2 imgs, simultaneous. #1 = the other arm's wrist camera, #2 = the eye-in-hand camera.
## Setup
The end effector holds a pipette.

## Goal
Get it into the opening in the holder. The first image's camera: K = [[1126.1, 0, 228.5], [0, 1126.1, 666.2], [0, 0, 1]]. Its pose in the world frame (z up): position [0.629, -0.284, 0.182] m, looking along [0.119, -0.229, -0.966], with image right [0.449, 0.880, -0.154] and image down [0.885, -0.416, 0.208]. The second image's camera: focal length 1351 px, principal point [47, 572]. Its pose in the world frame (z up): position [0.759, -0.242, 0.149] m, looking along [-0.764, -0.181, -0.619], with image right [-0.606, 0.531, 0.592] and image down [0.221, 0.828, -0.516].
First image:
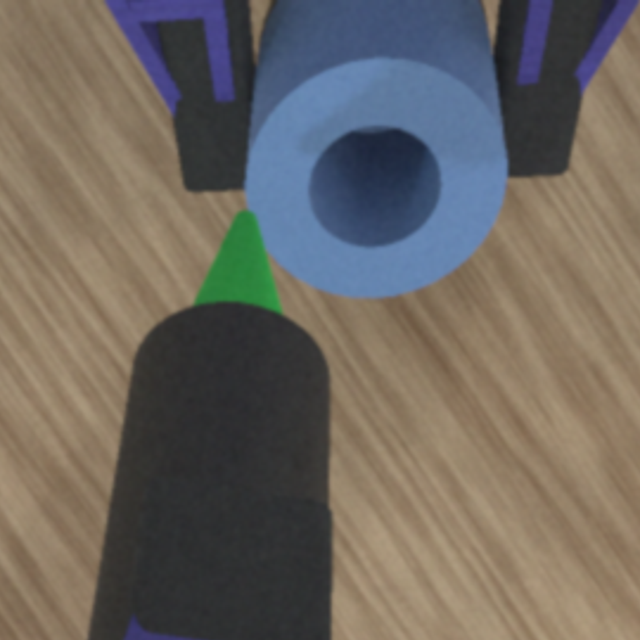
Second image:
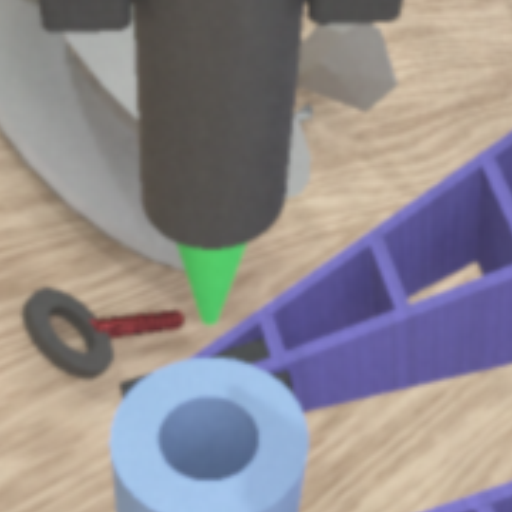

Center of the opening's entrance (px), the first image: [374, 189]
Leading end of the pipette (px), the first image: [245, 220]
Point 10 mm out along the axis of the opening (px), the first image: [375, 249]
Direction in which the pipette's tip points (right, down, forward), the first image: [0.06, -0.82, 0.57]
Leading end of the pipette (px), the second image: [209, 318]
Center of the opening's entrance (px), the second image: [208, 438]
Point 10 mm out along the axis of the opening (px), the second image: [209, 394]
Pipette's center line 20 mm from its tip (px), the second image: [212, 212]
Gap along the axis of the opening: 0.009 m
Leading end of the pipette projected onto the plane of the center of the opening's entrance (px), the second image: [208, 359]
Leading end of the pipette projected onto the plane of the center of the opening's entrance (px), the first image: [250, 166]

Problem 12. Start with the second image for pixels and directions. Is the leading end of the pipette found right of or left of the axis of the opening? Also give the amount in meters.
0.000 m

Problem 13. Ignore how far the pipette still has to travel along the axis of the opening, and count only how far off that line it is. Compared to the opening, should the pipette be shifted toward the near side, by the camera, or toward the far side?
Toward the near side, 13 mm.

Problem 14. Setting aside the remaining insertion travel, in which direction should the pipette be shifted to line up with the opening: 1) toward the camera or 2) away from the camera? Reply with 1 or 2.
1

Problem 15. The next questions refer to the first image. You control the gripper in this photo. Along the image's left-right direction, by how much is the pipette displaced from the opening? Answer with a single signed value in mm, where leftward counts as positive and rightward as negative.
+12 mm
